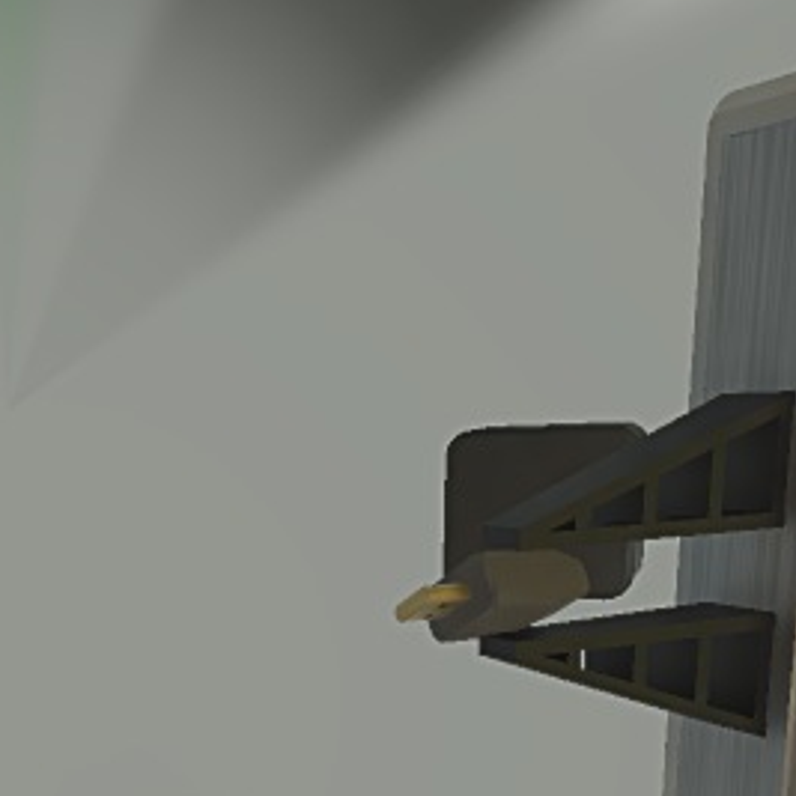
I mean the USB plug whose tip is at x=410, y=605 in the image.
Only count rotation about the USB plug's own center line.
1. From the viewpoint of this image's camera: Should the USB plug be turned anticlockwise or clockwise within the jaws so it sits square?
Clockwise

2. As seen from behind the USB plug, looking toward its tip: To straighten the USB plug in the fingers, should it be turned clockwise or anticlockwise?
Anticlockwise

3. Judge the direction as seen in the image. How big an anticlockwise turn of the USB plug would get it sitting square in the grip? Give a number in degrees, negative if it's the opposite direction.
-30.4
